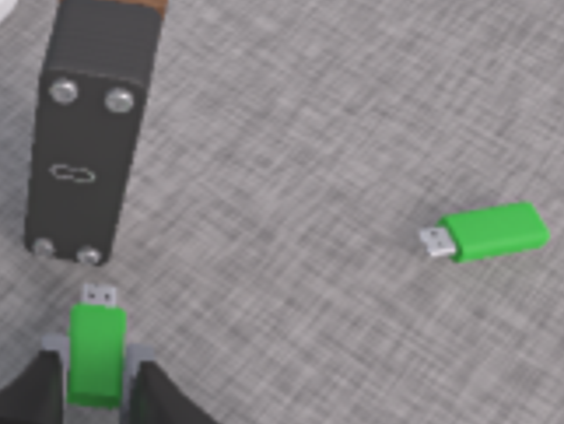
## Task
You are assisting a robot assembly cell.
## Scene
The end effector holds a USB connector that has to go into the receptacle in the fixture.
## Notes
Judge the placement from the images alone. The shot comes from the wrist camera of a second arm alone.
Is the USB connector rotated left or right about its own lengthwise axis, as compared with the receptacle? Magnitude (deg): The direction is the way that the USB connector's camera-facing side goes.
Hard to tell from this view: somewhere between 10.0° left and 26.0° right. I'd look again from closer, or from another side.

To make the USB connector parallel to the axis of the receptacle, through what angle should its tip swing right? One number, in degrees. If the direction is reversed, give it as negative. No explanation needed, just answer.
+6.4

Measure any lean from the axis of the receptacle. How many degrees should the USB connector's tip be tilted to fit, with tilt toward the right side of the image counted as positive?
6.4°

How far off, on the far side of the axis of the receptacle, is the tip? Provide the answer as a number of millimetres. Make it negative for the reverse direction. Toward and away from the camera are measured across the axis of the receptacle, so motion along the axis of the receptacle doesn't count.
+28.2

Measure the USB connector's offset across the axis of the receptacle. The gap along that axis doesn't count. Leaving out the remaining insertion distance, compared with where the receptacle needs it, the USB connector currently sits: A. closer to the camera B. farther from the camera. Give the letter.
B
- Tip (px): (99, 287)
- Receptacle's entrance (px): (72, 173)
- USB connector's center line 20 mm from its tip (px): (95, 360)
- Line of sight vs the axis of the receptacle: 52.3°

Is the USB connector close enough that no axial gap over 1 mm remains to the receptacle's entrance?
No
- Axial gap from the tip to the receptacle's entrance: 10.4 mm
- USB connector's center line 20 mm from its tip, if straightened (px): (85, 359)
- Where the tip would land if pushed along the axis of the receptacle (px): (106, 251)
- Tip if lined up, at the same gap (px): (64, 210)
